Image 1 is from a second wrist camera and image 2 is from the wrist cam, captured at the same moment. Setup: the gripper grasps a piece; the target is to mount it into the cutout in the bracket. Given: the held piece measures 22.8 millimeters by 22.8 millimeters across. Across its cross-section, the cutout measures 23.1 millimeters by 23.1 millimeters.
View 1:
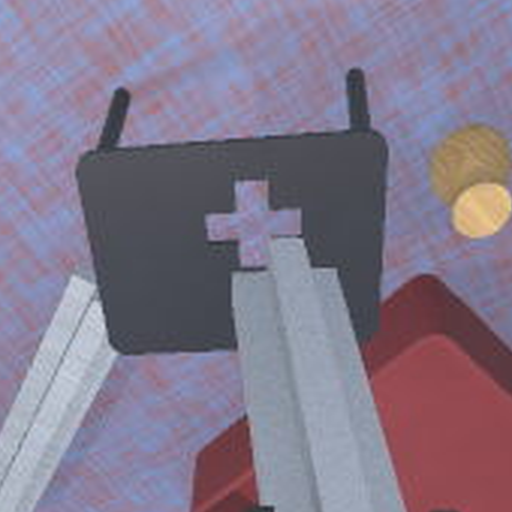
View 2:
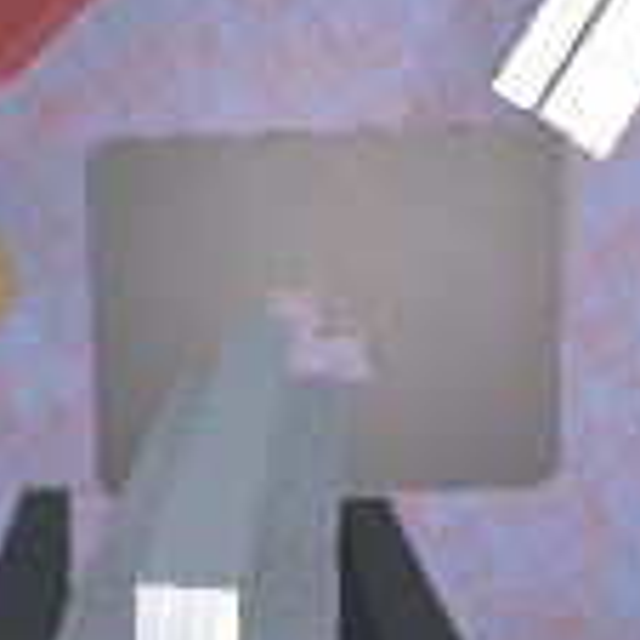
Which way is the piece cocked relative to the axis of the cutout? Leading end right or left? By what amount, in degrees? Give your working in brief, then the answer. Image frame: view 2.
Leading end at (260, 398)
50 mm back along its center line: (237, 497)
If it were straight, that would be at (291, 494)
The difference has a component of 53.4 px left
At about 8.95 px/mm, that's 53.4 / 8.95 = 6.0 mm
Its tail end leans asin(6.0 / 50) = 7° that way, so its leading end points right
Final answer: Right, 7°

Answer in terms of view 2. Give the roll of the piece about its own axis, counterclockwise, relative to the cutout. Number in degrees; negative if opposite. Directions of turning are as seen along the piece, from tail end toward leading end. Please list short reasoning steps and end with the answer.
Across its leading end, its midline runs from (179, 393) to (342, 403)
Matched to the cutout, that would run from (179, 399) to (342, 397)
So it's rolled about 4° clockwise
Final answer: -4

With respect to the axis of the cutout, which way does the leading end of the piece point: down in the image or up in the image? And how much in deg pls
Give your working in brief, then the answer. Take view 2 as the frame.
Leading end at (260, 398)
50 mm back along its center line: (237, 497)
If it were straight, that would be at (291, 494)
The difference has a component of 2.8 px down in the image
At about 8.75 px/mm, that's 2.8 / 8.75 = 0.3 mm
Its tail end leans asin(0.3 / 50) = 0° that way
Final answer: 0°

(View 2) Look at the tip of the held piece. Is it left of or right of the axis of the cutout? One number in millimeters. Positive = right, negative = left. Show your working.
Leading end at (260, 398), cutout at (296, 364)
Gap along the axis ≈ 26.0 mm
Pushed straight in, it lands at (249, 362)
Its miss has a component of 47.4 px left
Scale that way ≈ 6.46 px/mm
Offset = 47.4 / 6.46 = 7.3 mm
Final answer: -7.3
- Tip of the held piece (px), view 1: (282, 285)
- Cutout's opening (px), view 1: (253, 227)
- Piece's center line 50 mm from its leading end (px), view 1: (312, 426)
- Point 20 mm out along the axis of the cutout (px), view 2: (309, 392)
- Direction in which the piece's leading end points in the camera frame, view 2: [0.07, -0.19, 0.98]
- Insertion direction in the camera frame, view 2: [-0.05, -0.18, 0.98]
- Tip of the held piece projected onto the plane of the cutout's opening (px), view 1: (283, 227)

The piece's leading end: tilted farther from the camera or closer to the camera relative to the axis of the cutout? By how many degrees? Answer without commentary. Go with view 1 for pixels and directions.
Farther, 1°
